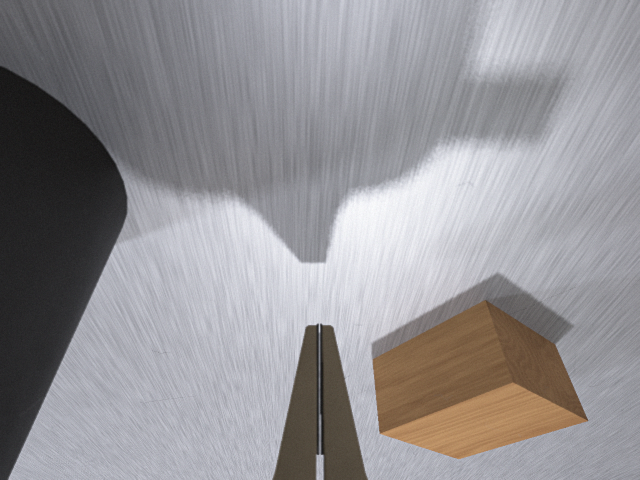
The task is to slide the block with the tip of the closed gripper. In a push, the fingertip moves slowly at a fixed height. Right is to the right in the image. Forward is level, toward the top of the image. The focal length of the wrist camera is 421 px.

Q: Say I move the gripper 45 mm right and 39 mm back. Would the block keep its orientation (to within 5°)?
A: Yes.
